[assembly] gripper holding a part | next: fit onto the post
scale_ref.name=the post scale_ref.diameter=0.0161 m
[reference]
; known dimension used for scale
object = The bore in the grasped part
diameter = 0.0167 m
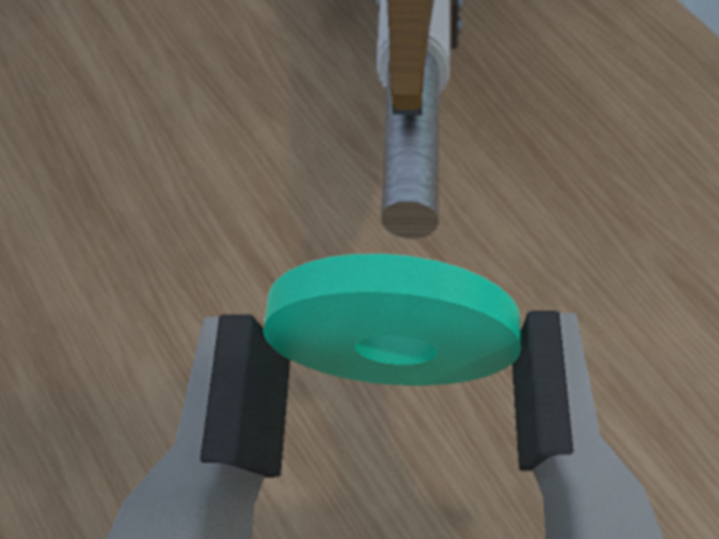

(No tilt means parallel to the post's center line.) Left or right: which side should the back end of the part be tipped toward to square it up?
Right
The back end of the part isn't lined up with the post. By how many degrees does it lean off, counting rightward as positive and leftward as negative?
-2°
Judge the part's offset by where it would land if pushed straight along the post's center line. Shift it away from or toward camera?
Away
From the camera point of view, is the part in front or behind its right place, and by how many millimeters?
In front, 20 mm
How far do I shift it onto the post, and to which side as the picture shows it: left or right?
2 mm to the right
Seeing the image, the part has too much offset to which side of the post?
The left
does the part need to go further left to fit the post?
no
